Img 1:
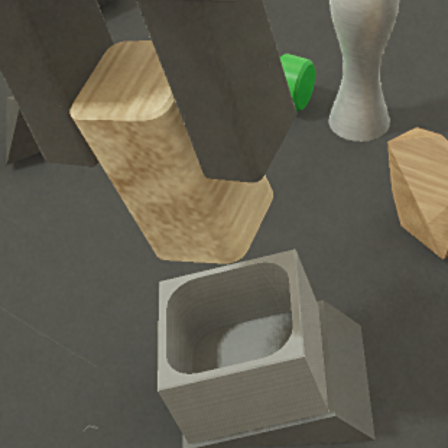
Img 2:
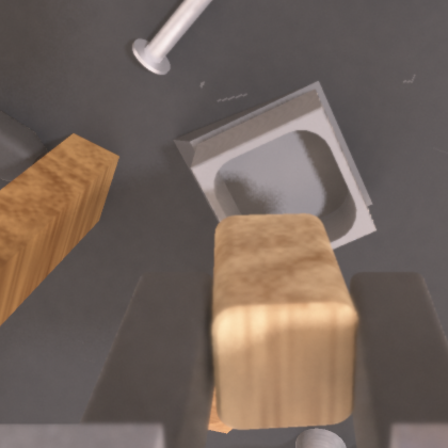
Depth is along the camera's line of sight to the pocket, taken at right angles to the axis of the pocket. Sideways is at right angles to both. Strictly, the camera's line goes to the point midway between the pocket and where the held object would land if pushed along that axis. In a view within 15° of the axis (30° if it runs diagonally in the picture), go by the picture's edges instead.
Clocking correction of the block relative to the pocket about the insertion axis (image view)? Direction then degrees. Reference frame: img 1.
CCW 25 deg
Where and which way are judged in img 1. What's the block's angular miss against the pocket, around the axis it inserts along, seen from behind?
25 degrees clockwise
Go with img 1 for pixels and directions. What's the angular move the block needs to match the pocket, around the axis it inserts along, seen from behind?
25 degrees counterclockwise
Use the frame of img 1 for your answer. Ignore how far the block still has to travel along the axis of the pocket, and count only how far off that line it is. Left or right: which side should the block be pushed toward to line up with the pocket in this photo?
left
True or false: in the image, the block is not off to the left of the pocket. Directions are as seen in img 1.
True
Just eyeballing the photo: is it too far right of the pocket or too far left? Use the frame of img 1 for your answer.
It's too far right.
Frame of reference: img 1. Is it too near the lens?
No
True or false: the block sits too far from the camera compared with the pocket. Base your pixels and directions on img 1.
True
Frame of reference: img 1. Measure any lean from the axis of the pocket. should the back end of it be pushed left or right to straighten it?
right
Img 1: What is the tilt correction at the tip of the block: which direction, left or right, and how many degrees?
Left, 3°
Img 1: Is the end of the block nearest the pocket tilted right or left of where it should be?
right
